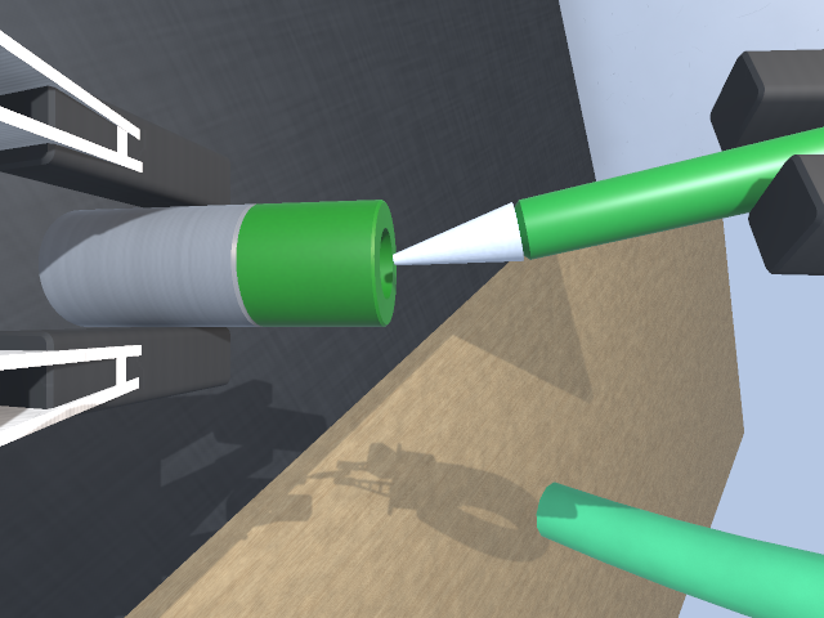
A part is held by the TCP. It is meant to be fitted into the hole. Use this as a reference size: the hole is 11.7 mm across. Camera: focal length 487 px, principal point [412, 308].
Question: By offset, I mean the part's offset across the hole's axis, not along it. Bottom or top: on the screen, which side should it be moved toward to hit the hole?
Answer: bottom
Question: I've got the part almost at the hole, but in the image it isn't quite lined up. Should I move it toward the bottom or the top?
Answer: bottom
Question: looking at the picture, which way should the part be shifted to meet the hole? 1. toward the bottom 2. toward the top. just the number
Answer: 1
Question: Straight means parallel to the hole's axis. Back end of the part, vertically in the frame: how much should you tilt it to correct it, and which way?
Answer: 11°, down
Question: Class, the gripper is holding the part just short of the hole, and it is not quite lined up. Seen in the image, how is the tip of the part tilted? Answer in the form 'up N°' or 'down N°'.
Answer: down 11°
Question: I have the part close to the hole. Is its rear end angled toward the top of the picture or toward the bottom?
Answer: Top
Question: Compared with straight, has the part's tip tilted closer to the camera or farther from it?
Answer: Farther from the camera.
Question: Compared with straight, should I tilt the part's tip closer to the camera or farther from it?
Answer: Closer to the camera.
